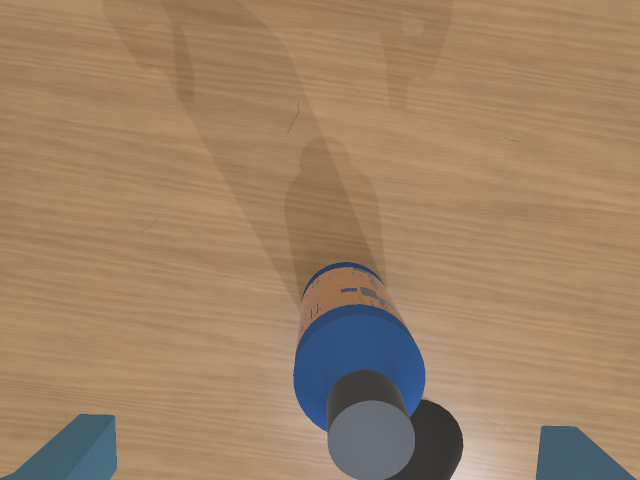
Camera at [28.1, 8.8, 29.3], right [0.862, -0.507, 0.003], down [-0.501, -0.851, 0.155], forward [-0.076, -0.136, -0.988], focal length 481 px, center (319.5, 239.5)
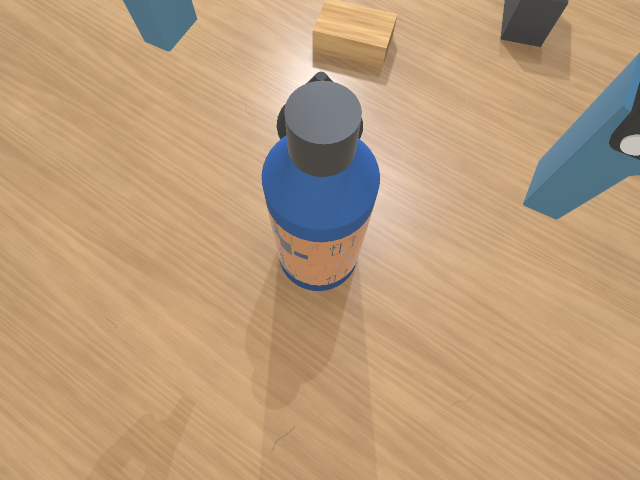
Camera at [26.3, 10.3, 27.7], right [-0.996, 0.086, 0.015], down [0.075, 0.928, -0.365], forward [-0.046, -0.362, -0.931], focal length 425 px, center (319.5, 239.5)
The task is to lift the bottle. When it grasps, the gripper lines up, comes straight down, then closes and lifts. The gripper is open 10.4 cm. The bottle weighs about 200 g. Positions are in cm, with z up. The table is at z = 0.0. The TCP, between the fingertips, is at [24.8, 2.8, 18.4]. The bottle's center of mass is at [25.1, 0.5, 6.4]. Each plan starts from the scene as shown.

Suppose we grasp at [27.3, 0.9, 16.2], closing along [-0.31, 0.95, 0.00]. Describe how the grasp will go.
The fingers miss it, and close on air.

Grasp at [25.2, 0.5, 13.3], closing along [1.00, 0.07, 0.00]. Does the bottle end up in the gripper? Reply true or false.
true

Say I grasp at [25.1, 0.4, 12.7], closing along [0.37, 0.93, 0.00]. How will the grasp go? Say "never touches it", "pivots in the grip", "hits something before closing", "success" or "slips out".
success

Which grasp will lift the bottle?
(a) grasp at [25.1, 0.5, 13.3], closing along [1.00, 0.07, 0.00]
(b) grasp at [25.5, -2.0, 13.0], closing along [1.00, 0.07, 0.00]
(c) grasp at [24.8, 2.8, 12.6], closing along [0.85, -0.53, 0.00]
(a)

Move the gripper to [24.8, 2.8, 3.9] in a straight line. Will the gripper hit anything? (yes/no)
yes

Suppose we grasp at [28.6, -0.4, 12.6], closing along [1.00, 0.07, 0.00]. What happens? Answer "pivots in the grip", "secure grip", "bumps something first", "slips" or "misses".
slips

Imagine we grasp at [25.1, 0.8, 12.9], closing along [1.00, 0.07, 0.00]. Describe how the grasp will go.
It's held firmly, and lifts cleanly.

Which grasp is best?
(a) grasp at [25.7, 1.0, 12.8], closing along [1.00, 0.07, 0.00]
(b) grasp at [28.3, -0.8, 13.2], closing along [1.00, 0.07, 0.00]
(a)

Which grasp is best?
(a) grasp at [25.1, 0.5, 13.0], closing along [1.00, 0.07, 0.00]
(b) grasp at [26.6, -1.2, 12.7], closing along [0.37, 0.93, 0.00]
(a)

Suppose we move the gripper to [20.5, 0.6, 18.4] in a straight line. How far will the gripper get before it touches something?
All the way
